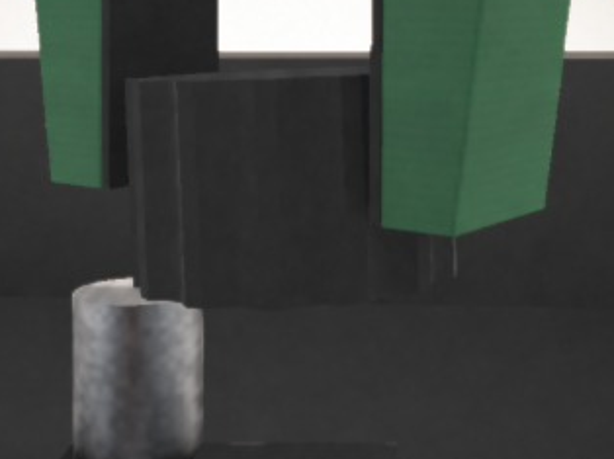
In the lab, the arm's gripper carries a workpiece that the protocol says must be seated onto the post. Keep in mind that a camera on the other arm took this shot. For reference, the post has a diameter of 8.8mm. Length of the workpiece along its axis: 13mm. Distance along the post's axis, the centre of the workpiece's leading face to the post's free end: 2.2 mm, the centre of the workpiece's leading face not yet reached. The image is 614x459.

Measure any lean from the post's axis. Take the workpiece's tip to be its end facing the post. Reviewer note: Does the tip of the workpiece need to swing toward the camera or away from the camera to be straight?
The tip needs to swing 1.6° away from the camera.

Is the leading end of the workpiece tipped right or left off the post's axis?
right

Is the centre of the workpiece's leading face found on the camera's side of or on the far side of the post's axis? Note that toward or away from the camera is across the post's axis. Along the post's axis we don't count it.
camera's side

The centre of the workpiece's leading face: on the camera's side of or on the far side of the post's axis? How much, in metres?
0.007 m to the camera's side
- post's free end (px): [138, 291]
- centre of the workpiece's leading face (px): [296, 277]
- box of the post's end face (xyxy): [72, 278, 202, 305]
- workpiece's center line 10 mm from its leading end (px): [290, 121]
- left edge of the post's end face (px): [73, 292]
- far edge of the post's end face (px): [141, 278]
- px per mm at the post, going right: 14.8
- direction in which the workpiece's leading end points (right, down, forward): [0.04, 1.00, 0.01]
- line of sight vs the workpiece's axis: 79.9°
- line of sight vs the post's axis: 78.0°
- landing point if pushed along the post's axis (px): [296, 311]
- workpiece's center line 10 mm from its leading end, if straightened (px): [296, 121]
